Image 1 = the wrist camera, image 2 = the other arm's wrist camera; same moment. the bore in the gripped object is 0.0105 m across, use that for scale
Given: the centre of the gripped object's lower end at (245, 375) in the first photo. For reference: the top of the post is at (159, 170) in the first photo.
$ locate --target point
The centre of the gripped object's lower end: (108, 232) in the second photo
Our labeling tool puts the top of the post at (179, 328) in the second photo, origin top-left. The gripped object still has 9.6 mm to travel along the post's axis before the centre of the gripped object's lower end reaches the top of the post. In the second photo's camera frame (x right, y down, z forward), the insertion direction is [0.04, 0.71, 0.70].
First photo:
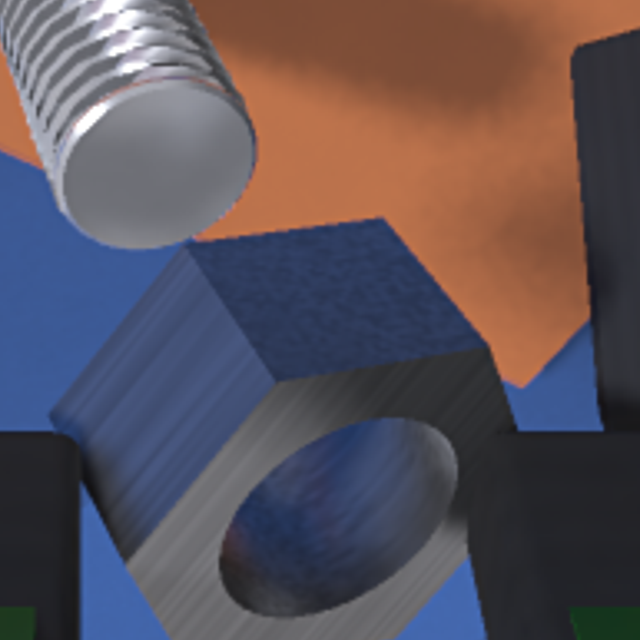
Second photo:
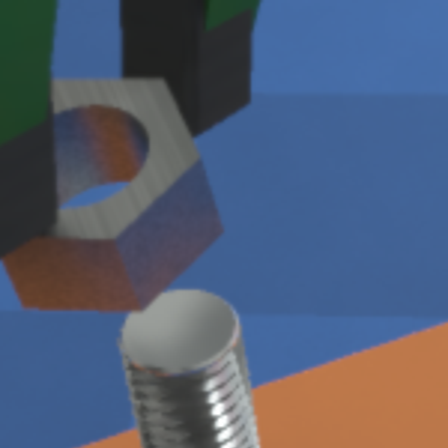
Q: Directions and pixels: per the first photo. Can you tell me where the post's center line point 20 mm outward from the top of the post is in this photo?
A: (303, 492)
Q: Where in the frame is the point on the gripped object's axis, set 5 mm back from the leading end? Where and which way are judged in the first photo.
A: (299, 457)
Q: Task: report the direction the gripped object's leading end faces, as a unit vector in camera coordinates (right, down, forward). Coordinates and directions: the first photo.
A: [-0.37, -0.50, 0.78]
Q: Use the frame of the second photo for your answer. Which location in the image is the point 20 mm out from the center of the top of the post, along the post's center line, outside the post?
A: (142, 131)
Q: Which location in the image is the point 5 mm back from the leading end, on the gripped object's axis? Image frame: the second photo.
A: (91, 188)
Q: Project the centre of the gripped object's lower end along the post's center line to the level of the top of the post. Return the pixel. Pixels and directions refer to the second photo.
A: (127, 321)
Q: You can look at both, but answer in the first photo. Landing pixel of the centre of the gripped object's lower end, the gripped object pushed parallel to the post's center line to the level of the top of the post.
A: (184, 236)
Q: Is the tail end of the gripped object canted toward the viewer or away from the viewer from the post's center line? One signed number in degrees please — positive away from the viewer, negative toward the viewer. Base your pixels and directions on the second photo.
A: -5
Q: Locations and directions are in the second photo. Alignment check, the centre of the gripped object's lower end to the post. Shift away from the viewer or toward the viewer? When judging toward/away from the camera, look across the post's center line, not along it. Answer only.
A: toward
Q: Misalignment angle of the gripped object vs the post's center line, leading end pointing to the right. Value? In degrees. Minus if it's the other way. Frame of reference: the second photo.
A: 6
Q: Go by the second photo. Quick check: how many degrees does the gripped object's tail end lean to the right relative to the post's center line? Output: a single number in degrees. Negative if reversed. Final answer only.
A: -6
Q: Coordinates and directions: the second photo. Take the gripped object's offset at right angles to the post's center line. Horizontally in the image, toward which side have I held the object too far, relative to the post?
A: The left.
